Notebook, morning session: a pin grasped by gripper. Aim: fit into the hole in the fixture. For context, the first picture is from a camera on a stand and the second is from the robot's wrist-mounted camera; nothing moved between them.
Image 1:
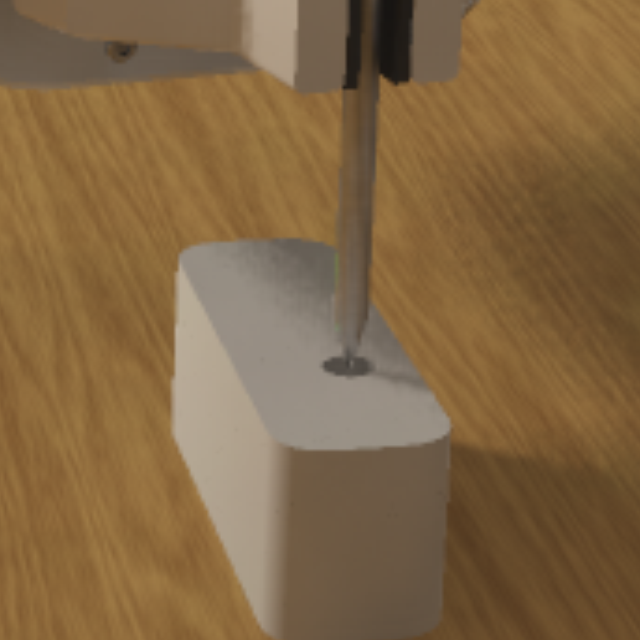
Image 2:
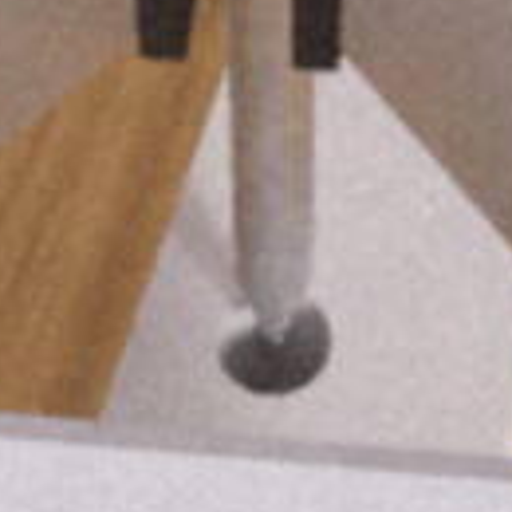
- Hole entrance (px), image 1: (349, 366)
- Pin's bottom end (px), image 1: (348, 365)
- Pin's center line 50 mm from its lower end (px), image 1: (363, 38)
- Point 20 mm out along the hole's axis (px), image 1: (355, 237)
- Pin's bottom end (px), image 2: (274, 339)
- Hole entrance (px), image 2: (273, 340)
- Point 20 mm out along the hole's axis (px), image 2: (271, 144)
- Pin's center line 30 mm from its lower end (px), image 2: (271, 34)
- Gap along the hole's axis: 0.2 mm
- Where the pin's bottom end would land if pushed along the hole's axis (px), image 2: (274, 340)
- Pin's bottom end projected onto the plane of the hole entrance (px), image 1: (348, 366)

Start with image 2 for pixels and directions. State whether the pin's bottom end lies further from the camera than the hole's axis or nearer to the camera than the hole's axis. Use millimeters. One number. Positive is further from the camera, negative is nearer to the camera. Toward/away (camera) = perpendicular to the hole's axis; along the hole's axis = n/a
0.0

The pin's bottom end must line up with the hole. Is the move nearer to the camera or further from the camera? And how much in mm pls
0.0 mm

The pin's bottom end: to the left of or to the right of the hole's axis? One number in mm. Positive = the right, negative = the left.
0.1

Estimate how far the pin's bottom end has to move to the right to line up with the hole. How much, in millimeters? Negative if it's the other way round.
-0.1
